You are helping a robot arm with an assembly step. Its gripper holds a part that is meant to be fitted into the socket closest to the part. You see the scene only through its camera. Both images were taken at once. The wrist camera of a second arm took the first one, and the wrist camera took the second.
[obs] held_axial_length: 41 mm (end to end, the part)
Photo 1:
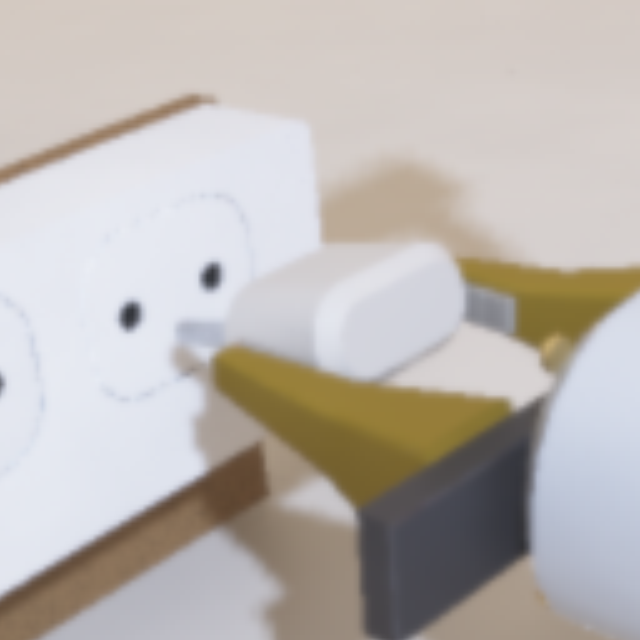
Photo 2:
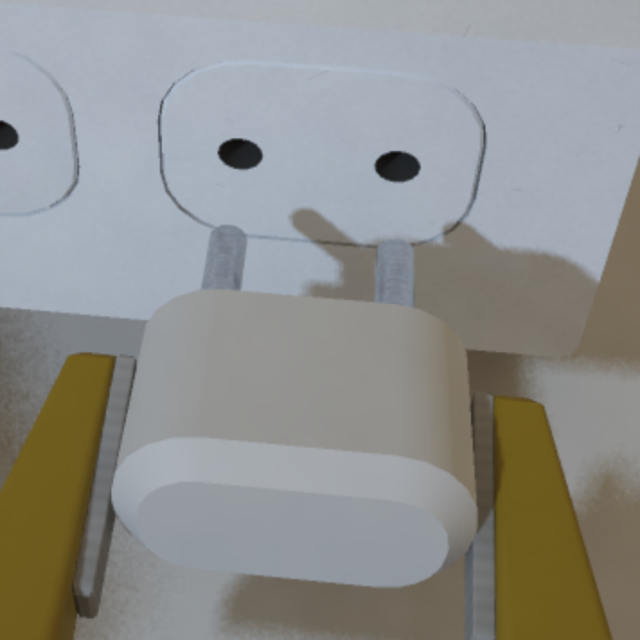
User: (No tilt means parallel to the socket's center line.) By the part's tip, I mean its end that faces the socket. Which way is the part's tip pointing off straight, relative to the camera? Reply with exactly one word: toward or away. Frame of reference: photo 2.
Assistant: away
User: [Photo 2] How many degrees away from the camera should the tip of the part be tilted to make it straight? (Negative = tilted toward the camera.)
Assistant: -11°
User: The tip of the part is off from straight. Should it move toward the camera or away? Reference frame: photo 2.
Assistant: toward
